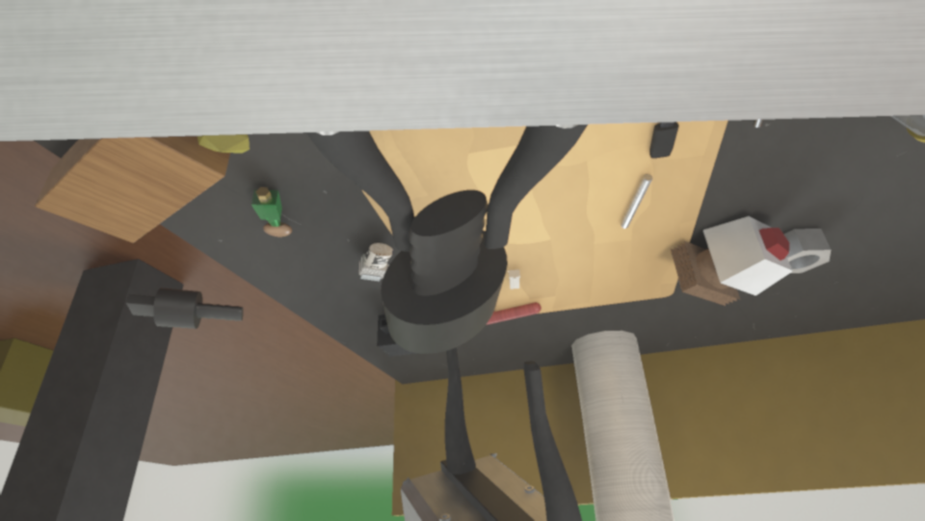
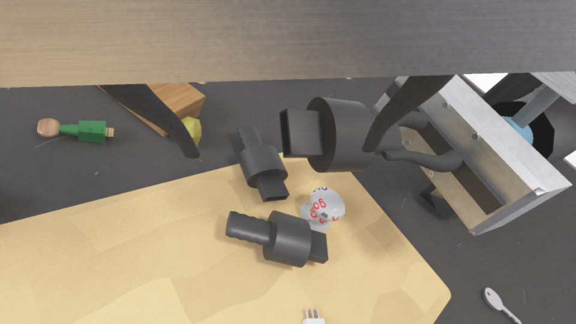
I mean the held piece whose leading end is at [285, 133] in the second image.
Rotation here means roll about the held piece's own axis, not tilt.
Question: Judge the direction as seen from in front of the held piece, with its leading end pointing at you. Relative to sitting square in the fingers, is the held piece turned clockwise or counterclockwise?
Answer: Clockwise
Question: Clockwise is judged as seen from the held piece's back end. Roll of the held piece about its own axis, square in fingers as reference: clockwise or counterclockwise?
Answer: Counterclockwise
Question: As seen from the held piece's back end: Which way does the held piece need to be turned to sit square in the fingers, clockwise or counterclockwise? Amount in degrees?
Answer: Clockwise, 30°
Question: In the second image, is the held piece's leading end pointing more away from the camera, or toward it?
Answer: Toward
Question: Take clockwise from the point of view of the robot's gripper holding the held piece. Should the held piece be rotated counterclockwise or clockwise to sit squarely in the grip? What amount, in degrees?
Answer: Clockwise, 30°
